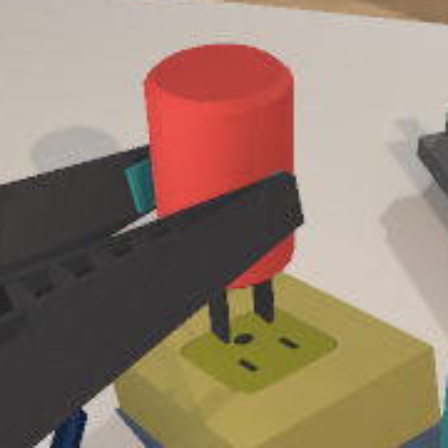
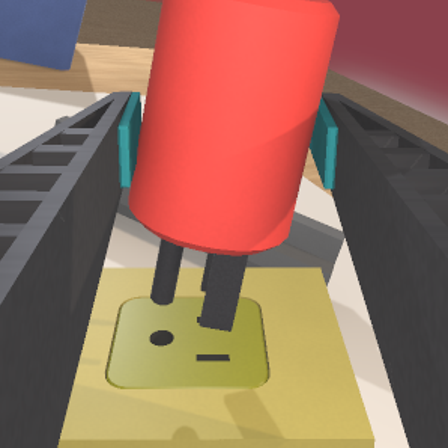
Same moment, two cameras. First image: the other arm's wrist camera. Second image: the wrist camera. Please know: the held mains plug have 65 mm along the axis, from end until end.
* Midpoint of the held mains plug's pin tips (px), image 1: (230, 317)
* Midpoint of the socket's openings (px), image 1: (256, 347)
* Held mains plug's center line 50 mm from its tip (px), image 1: (220, 135)
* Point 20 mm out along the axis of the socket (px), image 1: (242, 279)
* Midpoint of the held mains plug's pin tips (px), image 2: (190, 305)
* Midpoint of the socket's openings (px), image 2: (188, 337)
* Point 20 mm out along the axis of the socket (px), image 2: (188, 254)
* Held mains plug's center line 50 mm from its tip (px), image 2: (238, 66)
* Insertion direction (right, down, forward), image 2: [0.00, 0.96, 0.27]
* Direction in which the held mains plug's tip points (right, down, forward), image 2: [-0.19, 0.96, 0.22]
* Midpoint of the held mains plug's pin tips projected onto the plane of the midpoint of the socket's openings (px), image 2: (190, 355)
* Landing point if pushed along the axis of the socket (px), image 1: (239, 357)

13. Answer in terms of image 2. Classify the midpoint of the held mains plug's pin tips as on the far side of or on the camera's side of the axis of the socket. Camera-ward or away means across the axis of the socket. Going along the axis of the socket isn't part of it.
Camera's side

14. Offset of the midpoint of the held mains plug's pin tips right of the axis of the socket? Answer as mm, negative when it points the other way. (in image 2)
0.3

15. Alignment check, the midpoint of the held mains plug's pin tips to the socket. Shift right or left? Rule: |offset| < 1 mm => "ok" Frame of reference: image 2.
ok

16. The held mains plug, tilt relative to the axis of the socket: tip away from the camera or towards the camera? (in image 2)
Towards

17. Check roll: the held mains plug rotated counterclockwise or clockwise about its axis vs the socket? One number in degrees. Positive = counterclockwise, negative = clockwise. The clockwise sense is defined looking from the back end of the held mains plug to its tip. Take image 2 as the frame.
-1

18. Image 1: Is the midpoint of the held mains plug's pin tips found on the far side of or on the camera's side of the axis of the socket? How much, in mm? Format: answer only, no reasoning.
Camera's side, 3.1 mm

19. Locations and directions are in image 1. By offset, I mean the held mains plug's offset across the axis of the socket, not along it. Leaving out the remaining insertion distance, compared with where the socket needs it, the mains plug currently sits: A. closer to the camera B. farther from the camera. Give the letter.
A
